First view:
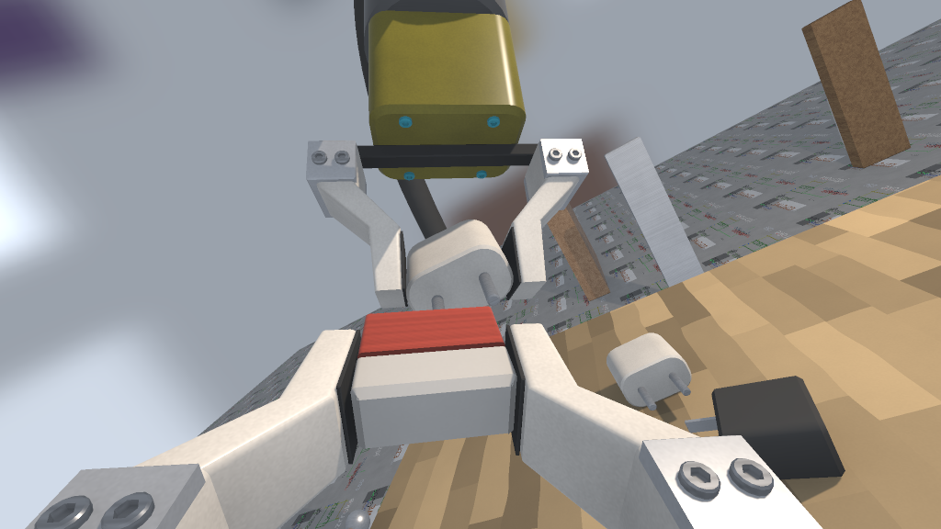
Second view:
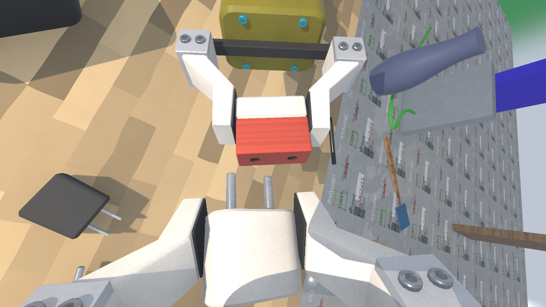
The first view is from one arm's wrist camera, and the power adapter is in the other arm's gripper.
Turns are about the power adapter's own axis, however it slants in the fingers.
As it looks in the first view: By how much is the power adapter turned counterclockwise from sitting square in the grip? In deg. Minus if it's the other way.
25.1

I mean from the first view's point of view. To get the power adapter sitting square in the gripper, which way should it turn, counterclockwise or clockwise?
clockwise

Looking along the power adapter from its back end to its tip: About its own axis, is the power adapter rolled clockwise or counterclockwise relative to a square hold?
clockwise

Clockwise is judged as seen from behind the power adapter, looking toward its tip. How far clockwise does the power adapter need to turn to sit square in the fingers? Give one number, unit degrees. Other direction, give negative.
-25.1
